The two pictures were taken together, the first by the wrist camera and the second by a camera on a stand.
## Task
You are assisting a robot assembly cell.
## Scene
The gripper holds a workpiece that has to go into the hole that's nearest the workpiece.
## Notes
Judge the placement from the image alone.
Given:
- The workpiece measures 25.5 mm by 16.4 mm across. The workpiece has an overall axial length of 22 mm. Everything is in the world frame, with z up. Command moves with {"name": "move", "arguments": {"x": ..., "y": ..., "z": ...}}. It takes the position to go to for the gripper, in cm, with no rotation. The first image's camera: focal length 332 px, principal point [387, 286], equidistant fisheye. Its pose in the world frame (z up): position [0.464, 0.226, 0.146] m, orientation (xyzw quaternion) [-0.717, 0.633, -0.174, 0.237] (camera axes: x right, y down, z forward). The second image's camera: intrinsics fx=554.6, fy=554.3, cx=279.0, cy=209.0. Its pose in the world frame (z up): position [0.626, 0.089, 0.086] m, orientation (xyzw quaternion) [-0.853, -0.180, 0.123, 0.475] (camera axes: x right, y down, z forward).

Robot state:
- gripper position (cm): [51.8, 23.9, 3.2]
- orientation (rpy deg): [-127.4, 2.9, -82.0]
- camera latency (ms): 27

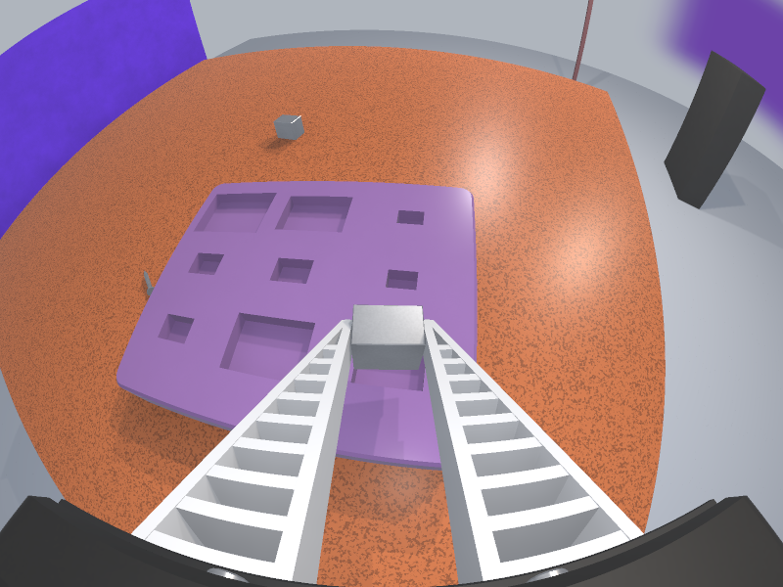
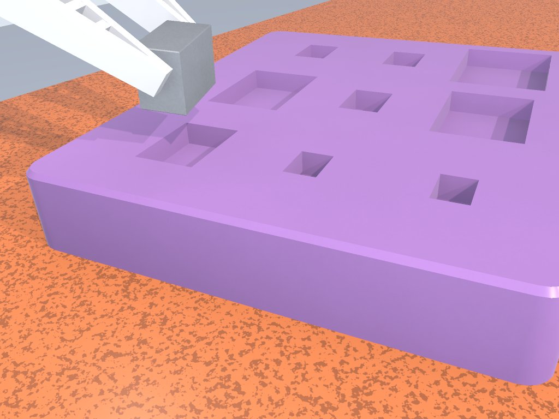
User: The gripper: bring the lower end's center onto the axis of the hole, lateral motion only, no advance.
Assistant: {"name": "move", "arguments": {"x": 51.9, "y": 23.8, "z": 3.2}}
